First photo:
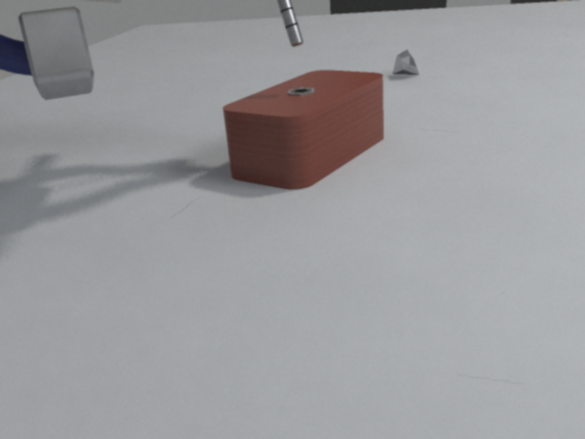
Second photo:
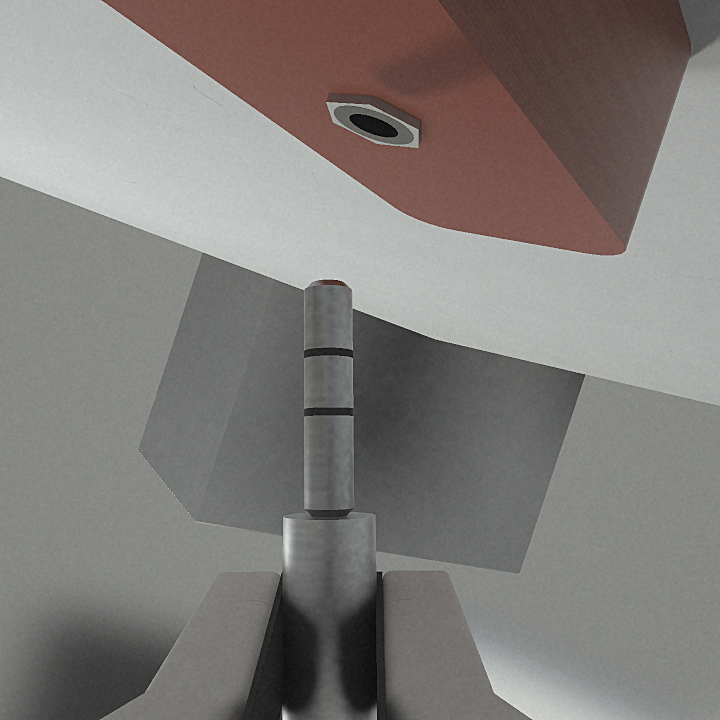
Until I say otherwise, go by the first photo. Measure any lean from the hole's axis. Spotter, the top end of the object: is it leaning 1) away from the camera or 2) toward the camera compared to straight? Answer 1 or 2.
1
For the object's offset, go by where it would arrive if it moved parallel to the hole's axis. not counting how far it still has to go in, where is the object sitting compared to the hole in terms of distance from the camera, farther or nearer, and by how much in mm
farther, 0.8 mm
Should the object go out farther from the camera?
No
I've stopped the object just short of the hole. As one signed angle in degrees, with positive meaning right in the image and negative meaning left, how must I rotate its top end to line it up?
14°
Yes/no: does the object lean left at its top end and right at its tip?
yes
